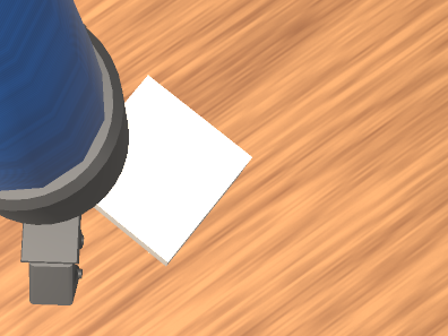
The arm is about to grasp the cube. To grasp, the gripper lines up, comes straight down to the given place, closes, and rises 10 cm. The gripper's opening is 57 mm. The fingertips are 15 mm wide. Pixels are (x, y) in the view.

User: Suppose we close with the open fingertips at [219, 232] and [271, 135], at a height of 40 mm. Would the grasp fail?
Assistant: Yes.
